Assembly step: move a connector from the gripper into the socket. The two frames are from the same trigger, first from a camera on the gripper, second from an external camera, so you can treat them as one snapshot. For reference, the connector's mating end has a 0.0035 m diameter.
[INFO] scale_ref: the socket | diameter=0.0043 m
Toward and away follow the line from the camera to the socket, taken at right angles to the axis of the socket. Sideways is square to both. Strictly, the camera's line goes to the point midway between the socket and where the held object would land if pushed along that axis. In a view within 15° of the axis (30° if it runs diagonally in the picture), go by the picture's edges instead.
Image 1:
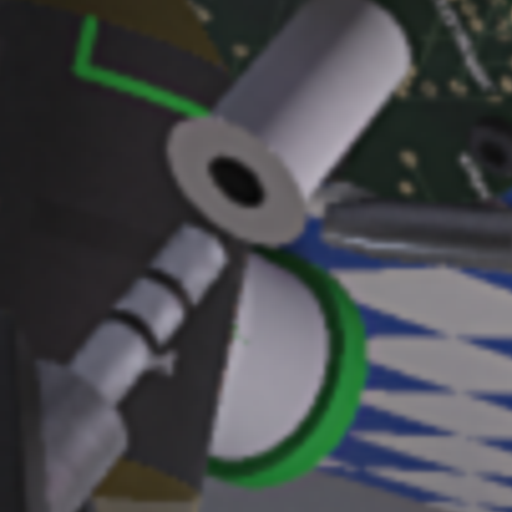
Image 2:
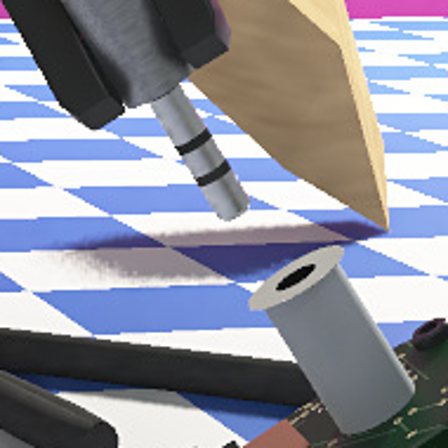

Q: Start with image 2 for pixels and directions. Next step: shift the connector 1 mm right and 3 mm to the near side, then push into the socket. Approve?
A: Yes. It's already straight, so go ahead.
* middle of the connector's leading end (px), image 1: [204, 243]
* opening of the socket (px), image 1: [236, 181]
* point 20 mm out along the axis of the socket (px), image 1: [52, 403]
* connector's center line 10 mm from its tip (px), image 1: [112, 359]
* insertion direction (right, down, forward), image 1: [0.53, -0.55, 0.65]
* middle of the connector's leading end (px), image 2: [237, 214]
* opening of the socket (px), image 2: [296, 277]
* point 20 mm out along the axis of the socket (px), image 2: [183, 97]
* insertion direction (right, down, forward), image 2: [0.52, 0.82, 0.25]
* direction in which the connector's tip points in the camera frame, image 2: [0.51, 0.83, 0.25]
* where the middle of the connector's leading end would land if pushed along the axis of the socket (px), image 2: [277, 278]
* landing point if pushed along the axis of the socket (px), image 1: [268, 166]
